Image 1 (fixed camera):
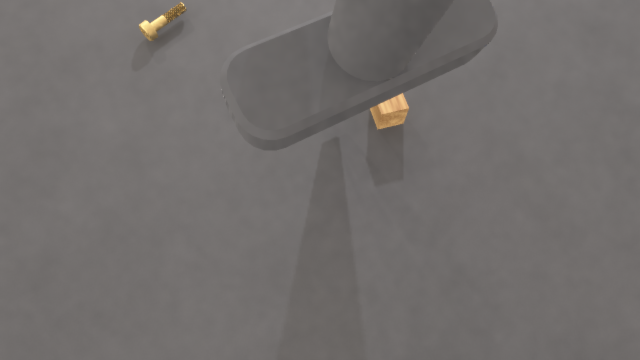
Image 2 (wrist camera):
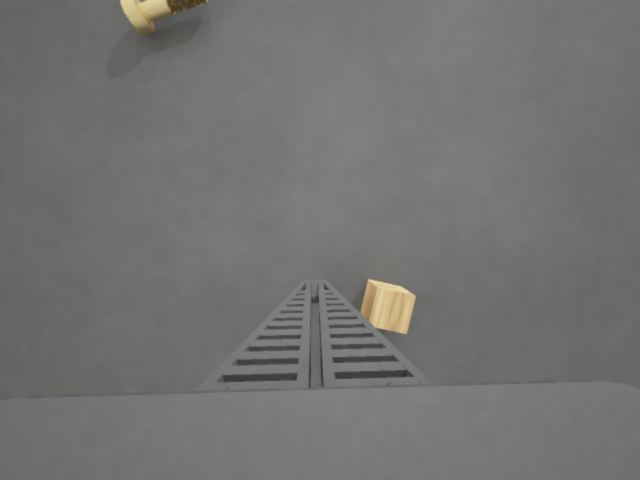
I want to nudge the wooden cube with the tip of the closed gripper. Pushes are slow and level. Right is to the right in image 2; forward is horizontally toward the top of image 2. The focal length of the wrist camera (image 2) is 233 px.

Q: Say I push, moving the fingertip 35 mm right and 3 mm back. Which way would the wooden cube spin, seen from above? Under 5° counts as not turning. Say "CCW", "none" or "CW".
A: CW
